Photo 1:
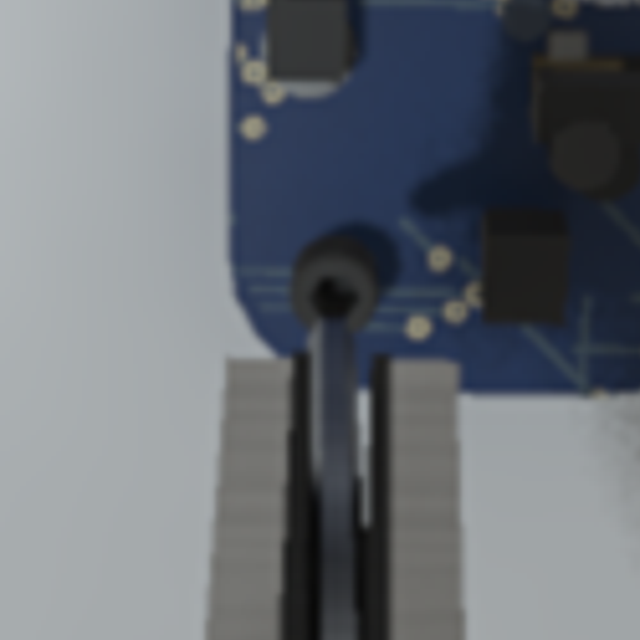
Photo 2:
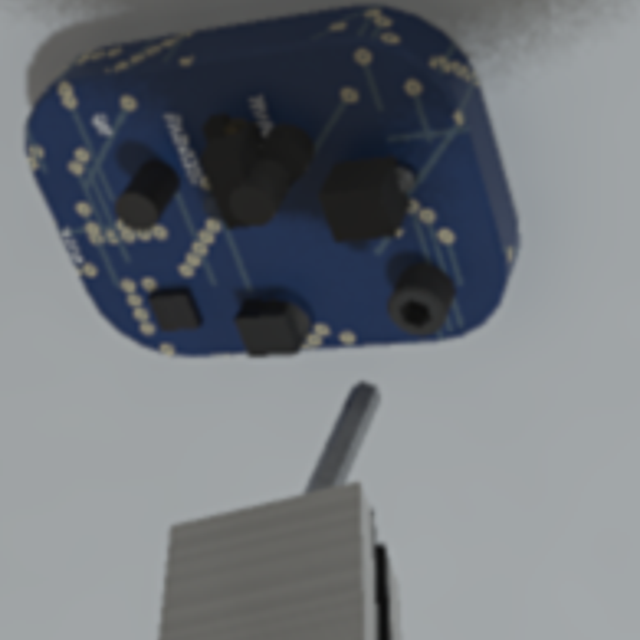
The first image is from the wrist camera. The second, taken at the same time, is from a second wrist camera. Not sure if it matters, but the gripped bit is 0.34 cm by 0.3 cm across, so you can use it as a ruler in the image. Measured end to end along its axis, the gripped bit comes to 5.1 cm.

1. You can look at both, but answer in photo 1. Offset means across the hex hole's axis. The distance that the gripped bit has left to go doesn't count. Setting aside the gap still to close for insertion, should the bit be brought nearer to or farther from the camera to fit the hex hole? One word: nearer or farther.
farther
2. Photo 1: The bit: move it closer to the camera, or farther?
Farther
